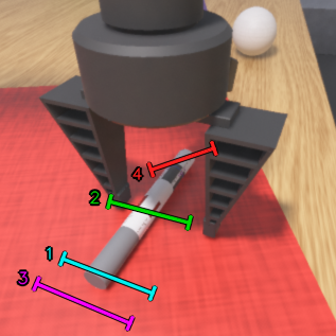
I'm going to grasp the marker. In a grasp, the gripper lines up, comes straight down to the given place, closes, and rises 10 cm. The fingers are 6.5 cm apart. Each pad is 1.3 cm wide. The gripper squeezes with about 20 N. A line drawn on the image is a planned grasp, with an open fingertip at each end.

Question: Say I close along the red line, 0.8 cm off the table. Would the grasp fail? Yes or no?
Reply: Yes
